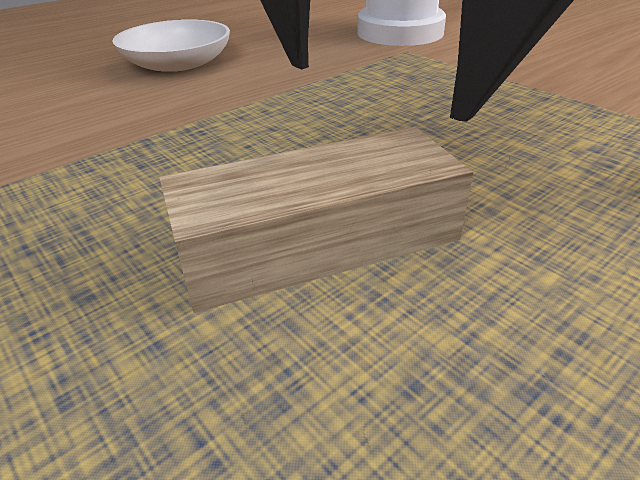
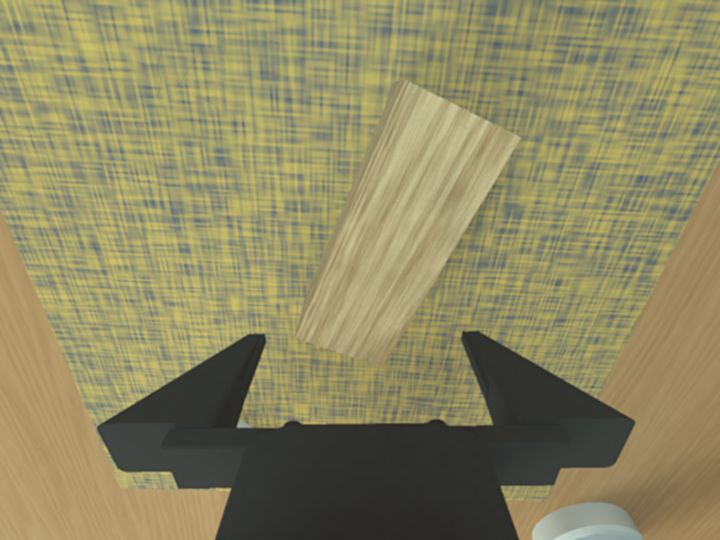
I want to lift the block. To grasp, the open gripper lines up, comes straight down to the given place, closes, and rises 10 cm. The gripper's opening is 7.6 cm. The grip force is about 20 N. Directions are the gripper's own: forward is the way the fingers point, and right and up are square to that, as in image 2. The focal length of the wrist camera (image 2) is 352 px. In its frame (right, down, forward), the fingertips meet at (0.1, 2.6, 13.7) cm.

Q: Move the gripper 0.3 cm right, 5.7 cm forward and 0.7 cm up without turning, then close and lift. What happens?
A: It's held firmly, and lifts cleanly.

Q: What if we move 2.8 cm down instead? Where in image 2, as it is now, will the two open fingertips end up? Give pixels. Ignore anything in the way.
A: (274, 389) and (453, 387)

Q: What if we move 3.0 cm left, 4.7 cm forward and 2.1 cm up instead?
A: (221, 242) and (379, 240)

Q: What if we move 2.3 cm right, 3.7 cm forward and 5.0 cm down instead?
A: (337, 368) and (476, 366)
